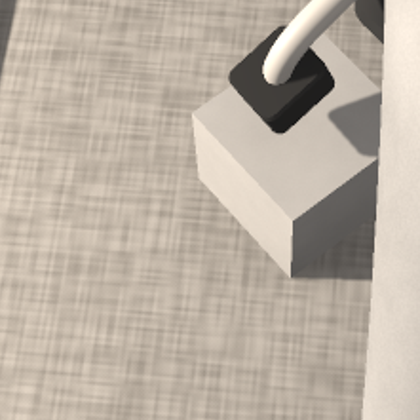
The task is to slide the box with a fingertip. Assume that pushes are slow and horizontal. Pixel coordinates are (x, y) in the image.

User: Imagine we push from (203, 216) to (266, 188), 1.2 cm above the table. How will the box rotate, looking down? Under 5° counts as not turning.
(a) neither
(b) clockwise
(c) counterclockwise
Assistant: a
